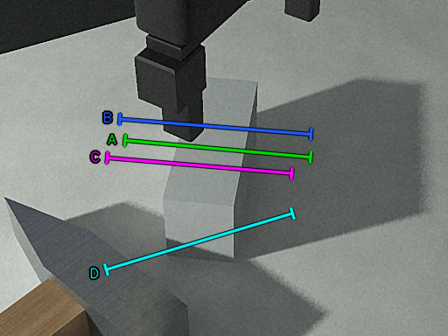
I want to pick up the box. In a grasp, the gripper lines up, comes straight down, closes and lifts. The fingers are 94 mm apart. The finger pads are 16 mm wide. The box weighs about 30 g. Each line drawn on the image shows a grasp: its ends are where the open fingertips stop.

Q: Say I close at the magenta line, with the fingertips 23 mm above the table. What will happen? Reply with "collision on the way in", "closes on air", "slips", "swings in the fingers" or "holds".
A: holds
